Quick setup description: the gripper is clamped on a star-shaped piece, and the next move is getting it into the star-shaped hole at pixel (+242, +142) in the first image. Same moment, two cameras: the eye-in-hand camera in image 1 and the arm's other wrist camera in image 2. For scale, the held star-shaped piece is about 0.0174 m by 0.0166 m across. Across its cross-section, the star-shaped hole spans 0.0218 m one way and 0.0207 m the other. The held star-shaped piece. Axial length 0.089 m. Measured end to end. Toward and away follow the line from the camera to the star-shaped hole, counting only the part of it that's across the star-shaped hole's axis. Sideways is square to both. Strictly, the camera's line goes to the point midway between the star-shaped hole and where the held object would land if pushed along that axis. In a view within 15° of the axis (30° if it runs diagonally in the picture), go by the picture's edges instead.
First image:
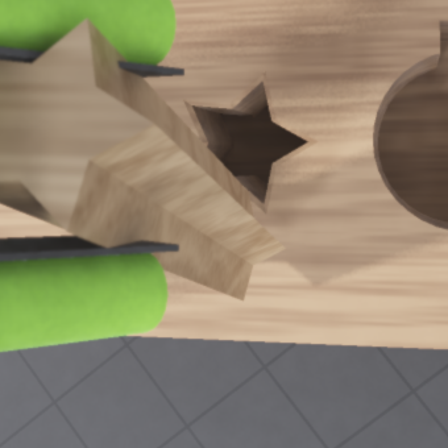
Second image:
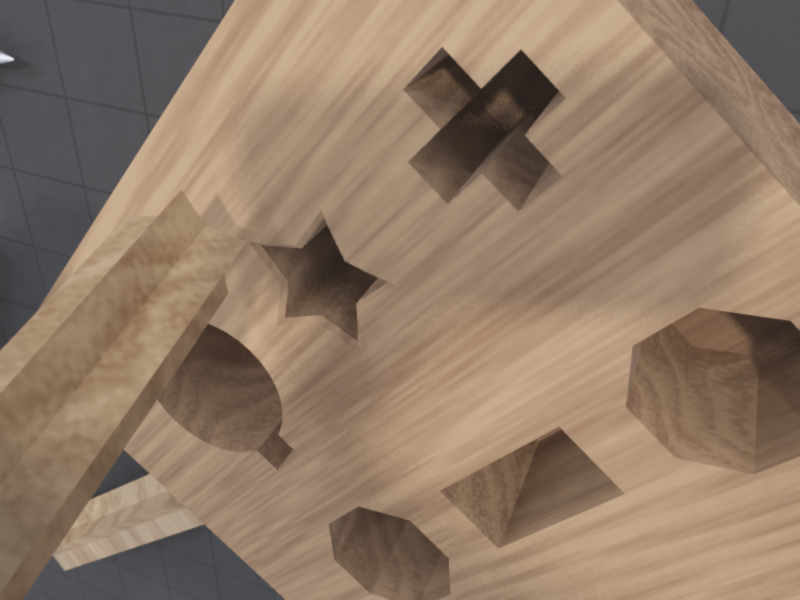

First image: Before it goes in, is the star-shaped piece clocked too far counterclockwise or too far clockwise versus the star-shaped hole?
clockwise

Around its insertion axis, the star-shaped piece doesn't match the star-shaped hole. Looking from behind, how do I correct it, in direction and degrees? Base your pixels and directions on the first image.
Counter-clockwise by 2.1°

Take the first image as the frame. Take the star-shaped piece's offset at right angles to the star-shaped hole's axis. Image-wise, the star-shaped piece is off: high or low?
Low

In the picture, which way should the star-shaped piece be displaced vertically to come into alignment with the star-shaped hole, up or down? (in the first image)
Up

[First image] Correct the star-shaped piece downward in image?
No

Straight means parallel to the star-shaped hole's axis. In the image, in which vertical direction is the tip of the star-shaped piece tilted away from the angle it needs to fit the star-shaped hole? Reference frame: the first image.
Down

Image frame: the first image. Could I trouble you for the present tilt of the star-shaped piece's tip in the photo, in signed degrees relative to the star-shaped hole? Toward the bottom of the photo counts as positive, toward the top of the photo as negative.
+10.6°
